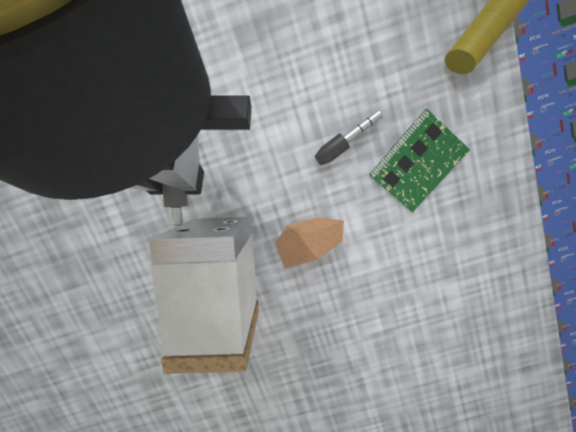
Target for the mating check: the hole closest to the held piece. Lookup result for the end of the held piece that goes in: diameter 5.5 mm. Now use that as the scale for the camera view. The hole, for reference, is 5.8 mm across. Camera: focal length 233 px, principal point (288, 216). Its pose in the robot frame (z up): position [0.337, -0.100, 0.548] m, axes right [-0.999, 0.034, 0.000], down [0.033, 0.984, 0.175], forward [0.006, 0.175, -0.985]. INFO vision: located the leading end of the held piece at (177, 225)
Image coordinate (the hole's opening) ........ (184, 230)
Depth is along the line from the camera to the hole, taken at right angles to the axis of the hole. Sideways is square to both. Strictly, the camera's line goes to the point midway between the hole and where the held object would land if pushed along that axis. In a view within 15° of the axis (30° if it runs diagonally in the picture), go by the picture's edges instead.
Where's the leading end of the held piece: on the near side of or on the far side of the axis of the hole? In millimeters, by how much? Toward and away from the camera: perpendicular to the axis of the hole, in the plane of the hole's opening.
Unclear from this view: somewhere between 9.0 mm to the near side and 4.0 mm to the far side. A closer look or another angle would help.
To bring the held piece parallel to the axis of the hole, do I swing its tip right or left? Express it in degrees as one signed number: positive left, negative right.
-2
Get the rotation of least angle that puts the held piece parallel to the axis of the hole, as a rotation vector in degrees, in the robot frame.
[-1, 0, 2]
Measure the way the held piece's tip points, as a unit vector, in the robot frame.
[0.03, 1.00, 0.02]
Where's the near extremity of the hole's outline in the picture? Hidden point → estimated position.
(184, 231)
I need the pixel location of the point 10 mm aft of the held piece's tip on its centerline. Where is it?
(176, 207)
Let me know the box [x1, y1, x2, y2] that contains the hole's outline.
[179, 229, 189, 231]
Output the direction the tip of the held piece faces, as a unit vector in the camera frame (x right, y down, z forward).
[0.00, 0.99, 0.15]
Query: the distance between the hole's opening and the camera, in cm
15.0 cm
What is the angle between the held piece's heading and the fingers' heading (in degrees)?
61
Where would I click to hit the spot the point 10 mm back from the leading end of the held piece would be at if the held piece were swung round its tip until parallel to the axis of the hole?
(175, 207)
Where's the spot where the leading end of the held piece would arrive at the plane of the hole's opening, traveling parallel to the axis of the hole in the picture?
(178, 231)
